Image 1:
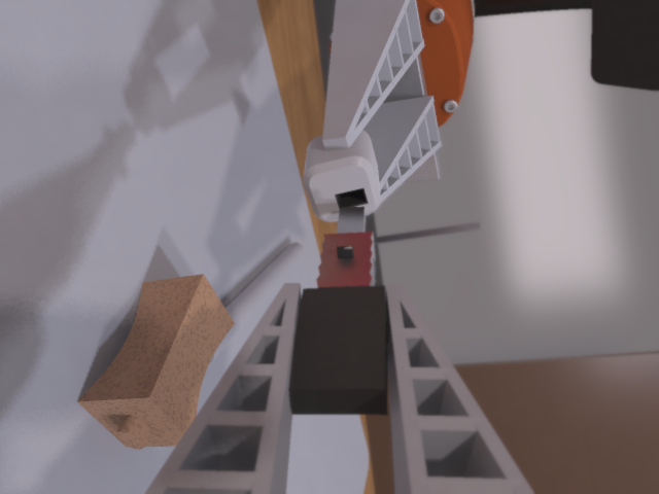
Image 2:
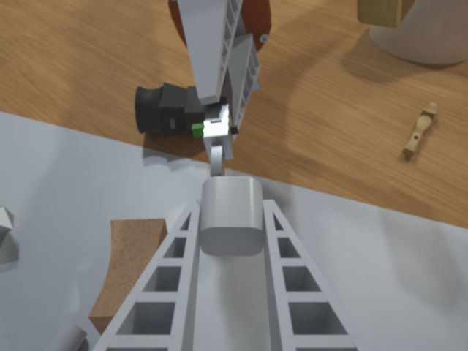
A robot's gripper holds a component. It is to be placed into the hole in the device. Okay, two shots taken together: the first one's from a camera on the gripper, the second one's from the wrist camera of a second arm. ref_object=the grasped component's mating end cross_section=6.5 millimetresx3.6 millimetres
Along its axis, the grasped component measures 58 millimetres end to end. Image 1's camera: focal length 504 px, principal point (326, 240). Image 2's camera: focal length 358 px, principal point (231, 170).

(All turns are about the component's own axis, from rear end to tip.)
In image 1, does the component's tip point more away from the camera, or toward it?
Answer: away
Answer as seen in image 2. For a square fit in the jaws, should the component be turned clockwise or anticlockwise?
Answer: anticlockwise
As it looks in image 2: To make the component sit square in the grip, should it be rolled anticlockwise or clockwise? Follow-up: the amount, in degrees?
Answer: 7 degrees anticlockwise
